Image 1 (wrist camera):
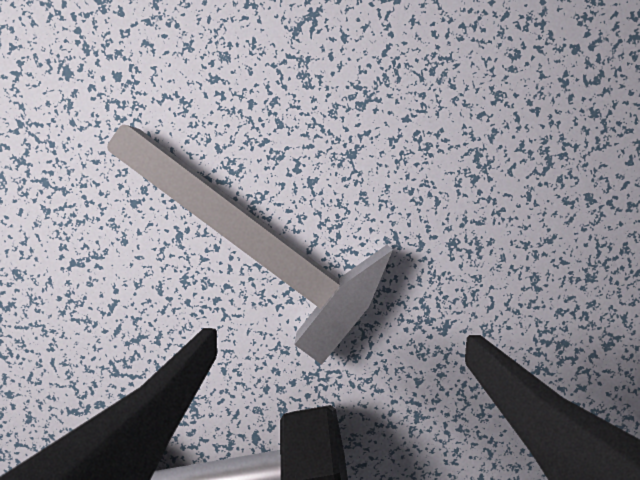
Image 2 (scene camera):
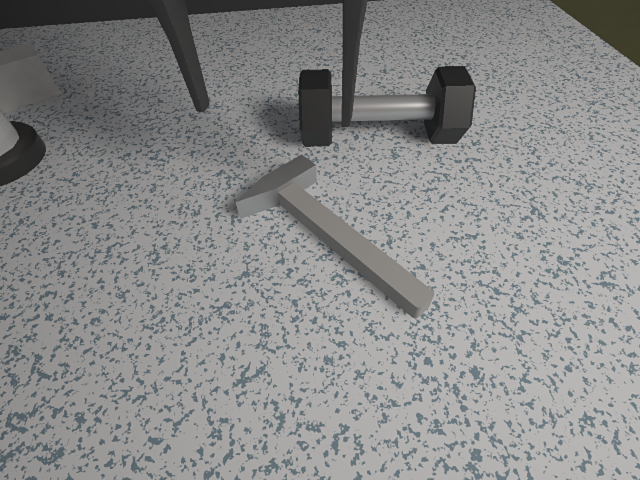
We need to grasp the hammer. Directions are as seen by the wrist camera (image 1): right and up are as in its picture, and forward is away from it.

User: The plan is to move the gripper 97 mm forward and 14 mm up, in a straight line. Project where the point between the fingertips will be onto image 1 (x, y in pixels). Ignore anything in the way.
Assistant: (334, 286)

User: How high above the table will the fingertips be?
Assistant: -11 mm

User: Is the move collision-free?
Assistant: No.

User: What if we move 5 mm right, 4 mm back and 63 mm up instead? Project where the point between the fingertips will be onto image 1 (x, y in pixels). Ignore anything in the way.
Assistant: (354, 193)

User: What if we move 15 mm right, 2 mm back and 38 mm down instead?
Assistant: (377, 438)

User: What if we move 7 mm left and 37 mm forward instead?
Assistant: (323, 326)

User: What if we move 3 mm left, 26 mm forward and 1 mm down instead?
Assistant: (332, 334)
